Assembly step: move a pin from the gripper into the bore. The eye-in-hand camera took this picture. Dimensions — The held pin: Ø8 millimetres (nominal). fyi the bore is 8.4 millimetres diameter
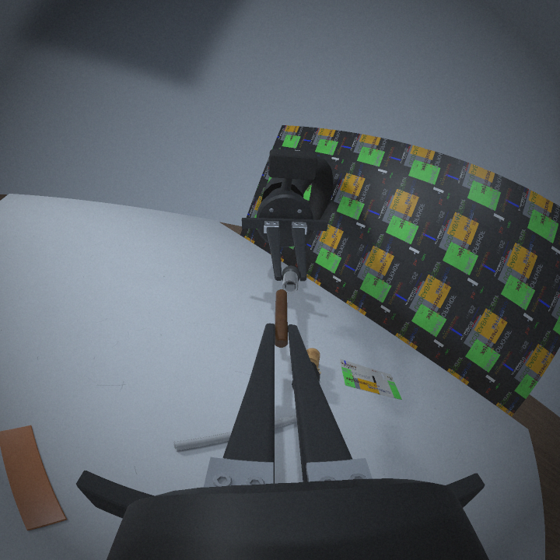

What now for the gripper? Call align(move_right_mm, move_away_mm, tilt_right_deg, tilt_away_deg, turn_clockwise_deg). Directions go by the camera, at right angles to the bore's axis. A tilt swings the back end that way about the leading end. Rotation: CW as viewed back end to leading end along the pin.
align(6.2, -1.2, -3, -12, 0)

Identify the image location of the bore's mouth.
(290, 287)

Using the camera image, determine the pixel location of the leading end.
(281, 293)

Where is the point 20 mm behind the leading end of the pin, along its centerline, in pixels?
(281, 312)

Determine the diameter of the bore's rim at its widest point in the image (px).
11

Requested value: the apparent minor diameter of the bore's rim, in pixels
10

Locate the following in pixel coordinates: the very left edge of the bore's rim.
(284, 286)

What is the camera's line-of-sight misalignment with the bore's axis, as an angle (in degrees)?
25

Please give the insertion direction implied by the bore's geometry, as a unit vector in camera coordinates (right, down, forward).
[0.05, -0.40, 0.91]

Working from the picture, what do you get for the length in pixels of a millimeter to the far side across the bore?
1.2

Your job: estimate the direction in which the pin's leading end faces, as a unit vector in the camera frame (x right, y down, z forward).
[0.01, -0.58, 0.81]

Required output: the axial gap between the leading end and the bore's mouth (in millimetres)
9

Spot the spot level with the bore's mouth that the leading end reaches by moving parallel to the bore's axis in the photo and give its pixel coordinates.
(281, 288)
